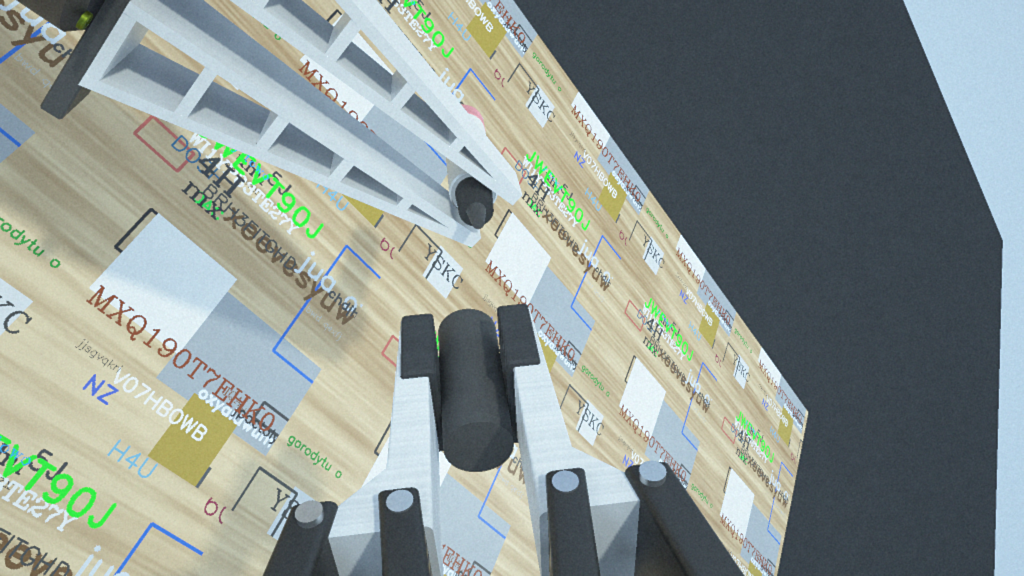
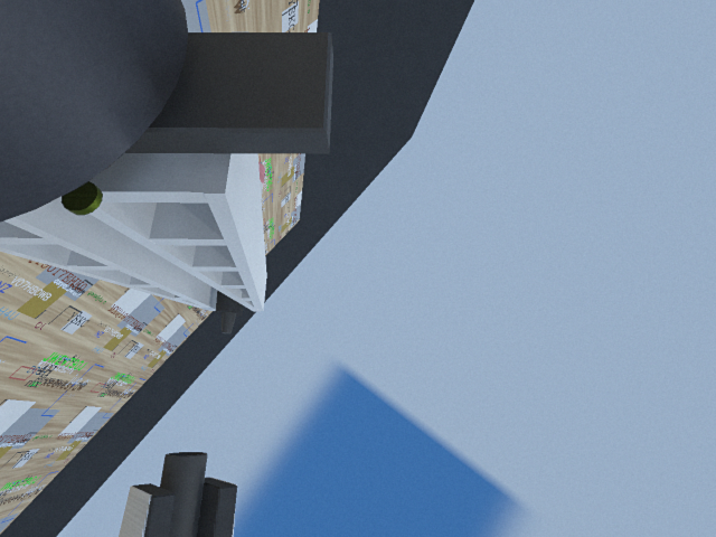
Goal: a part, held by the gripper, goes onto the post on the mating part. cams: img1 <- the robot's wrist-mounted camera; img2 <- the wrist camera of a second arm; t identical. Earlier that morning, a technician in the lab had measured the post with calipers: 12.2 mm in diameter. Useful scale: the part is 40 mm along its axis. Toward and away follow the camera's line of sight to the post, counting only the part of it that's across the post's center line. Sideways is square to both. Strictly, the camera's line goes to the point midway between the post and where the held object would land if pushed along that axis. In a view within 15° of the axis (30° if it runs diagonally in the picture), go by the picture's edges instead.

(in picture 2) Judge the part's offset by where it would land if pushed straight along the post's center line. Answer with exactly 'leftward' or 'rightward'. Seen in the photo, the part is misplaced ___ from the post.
leftward
